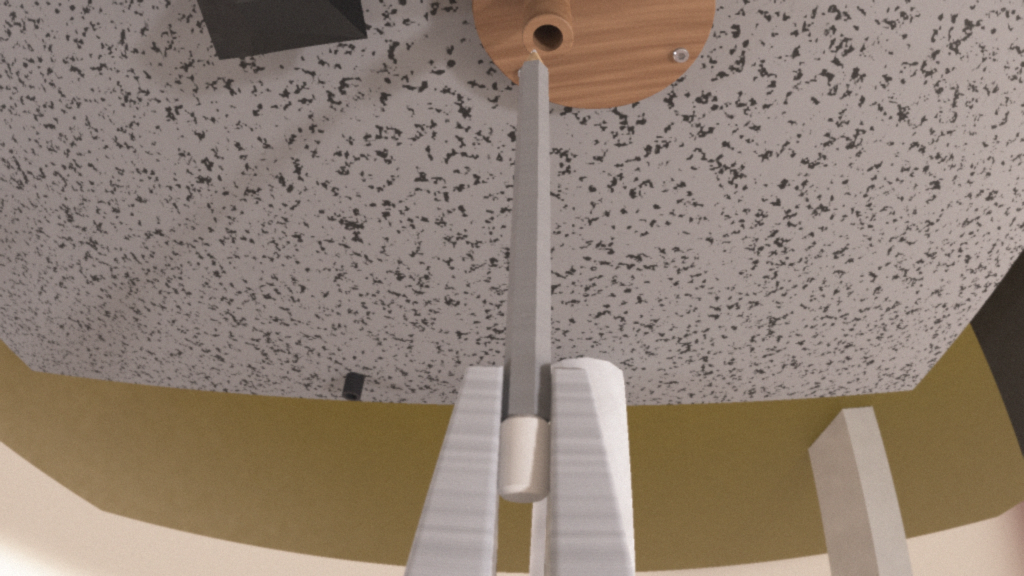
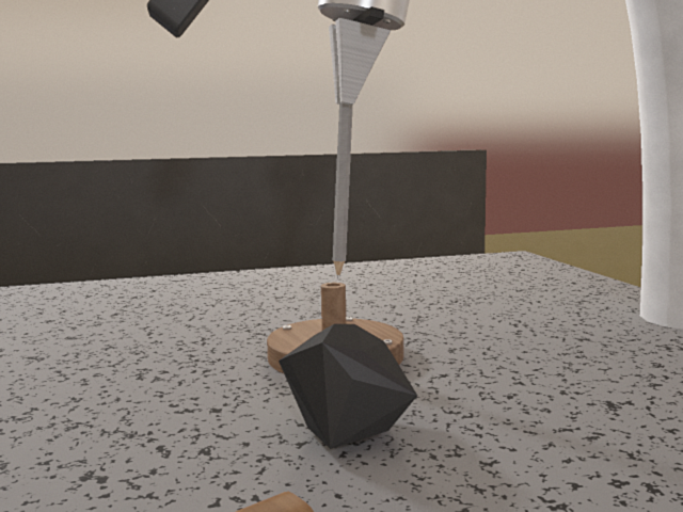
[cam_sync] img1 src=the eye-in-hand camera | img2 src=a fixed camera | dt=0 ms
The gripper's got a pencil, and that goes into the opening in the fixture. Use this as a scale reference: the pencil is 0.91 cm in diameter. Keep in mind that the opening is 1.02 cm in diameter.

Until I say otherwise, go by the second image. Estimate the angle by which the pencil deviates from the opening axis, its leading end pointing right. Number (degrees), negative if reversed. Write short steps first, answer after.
Leading end at (338, 279)
50 mm back along its center line: (341, 207)
If it were straight, that would be at (336, 207)
The difference has a component of 4.7 px right
At about 1.48 px/mm, that's 4.7 / 1.48 = 3.2 mm
Its back end leans asin(3.2 / 50) = 4° that way, so its leading end points left
Answer: -4
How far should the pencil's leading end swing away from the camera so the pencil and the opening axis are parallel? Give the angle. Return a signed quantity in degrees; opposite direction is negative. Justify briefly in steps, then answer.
If it were straight, the pencil would be seen about 78° from end-on
It's seen about 79° from end-on
Its back end leans 79 - 78 = 1° farther from the camera, so its leading end points closer to the camera
Answer: 1
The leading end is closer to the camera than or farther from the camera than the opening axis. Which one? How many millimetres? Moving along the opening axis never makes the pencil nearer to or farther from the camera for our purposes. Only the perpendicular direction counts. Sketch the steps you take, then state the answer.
The second image: leading end at (338, 279), opening at (333, 284)
The first image: leading end at (534, 50), opening at (547, 38)
Let g be the gap along the axis, d the offset away from the second image's camera, and s the offset to the right in the second image
s ≈ 3.6 mm
In the second image it looks 3.6 mm out along the axis: 0.98 g + 0.22 d = 3.6
In the first image it looks -4.6 mm across the axis (right is positive): 0.97 d - 0.25 s = -4.6
Solving: g = 4.5 mm, d = -3.8 mm
Answer: Closer, 3.8 mm
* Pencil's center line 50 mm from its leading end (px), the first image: (532, 143)
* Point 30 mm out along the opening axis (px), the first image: (548, 79)
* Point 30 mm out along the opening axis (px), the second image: (332, 242)
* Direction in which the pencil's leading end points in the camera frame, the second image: [-0.04, 0.99, 0.16]
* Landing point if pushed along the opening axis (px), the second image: (338, 286)
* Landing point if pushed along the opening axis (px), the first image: (534, 44)
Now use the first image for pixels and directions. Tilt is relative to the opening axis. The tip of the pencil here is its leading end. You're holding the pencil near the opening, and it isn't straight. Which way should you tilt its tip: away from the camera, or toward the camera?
away
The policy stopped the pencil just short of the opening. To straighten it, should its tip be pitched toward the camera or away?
Its tip should be pitched away from the camera.
